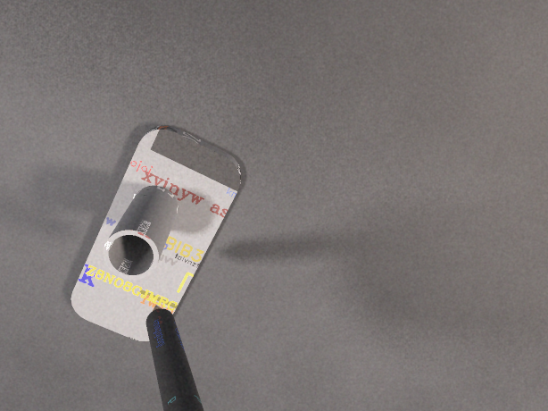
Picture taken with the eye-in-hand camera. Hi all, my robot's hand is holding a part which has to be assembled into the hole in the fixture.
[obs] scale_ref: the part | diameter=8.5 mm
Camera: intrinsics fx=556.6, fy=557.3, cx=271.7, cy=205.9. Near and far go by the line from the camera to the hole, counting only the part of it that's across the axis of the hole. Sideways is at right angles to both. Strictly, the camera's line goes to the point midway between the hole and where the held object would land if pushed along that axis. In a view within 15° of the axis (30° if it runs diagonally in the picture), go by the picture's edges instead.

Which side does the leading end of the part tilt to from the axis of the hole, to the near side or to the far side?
far side
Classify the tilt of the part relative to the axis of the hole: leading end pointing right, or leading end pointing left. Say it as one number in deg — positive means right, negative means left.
-12
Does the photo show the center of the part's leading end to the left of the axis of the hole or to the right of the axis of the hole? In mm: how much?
13.4 mm right
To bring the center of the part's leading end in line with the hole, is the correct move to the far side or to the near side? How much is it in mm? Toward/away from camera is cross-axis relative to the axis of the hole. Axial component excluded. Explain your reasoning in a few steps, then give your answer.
Leading end at x=156, y=306, hole at x=131, y=255
Gap along the axis ≈ 0.3 mm
Pushed straight in, it lands at x=156, y=306
Its miss has a component of 38.4 px to the far side
Scale that way ≈ 2.78 px/mm
Offset = 38.4 / 2.78 = 13.8 mm
So: 13.8 mm to the near side
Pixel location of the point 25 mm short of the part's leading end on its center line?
x=165, y=341
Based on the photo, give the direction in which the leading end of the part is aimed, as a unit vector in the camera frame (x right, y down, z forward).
[-0.30, -0.23, 0.93]
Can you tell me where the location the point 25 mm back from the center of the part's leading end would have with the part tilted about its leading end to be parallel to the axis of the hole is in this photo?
x=140, y=353
